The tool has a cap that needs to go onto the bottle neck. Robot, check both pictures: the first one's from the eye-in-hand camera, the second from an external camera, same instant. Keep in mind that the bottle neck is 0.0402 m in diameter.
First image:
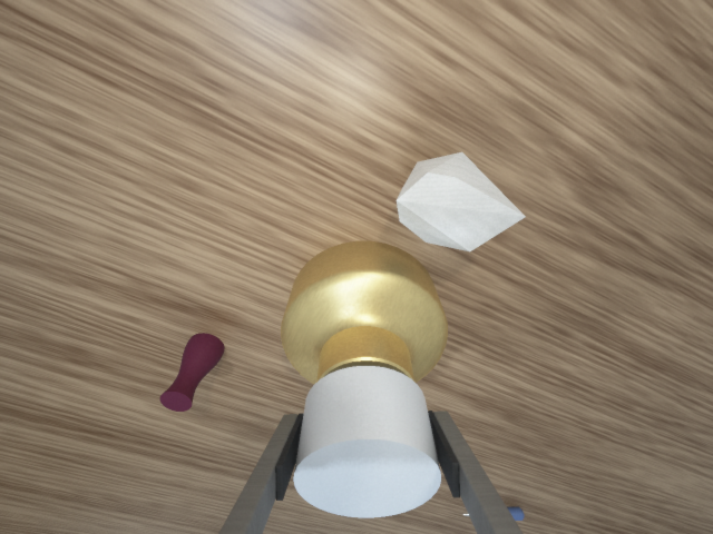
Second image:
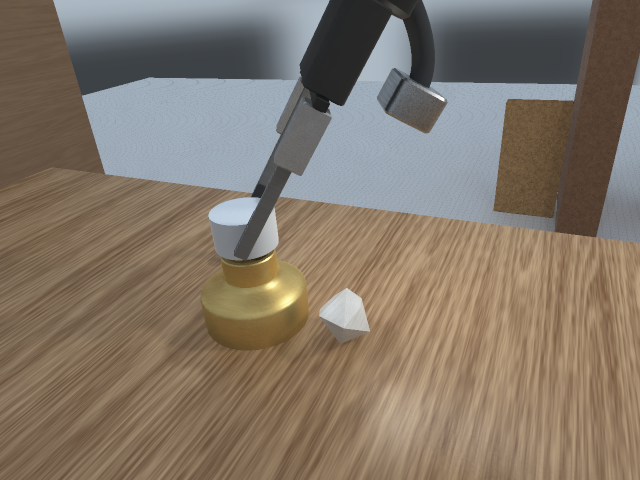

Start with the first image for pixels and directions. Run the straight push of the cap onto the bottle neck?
Yes. It's lined up and straight, so guide it straight on.
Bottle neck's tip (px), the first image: (365, 395)
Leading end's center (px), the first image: (365, 407)
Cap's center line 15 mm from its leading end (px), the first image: (366, 446)
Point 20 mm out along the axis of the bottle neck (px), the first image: (367, 444)
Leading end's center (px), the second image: (247, 244)
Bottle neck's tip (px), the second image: (247, 251)
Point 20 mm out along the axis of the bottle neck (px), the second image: (243, 226)
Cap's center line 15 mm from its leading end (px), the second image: (244, 225)
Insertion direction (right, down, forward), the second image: [0.07, 0.88, 0.48]
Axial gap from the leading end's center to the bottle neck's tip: 5.8 mm
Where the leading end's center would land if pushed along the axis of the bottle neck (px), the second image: (248, 251)
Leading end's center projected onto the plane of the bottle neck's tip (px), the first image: (365, 394)
